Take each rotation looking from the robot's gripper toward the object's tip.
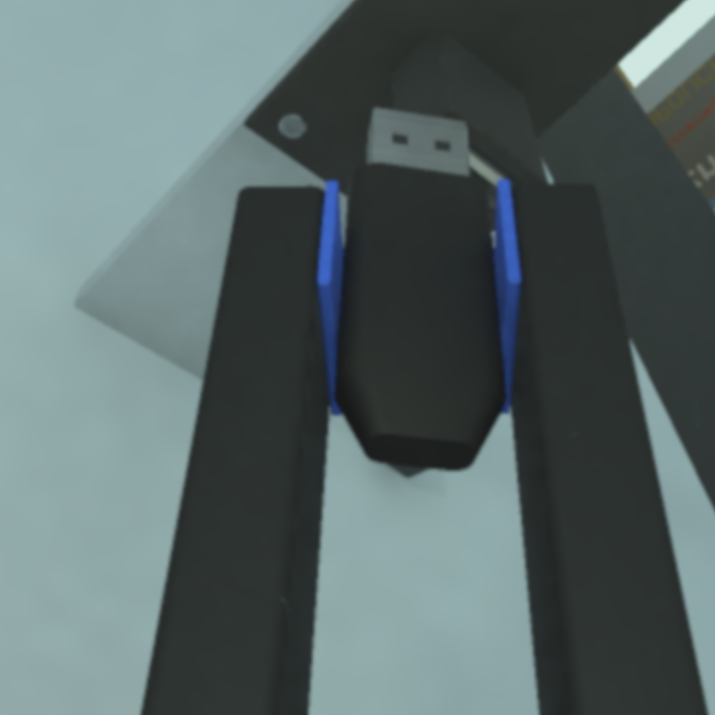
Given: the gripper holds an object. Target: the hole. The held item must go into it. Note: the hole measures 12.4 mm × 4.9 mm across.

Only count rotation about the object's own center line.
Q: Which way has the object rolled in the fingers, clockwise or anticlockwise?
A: Clockwise

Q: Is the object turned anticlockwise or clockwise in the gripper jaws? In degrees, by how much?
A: 12° clockwise
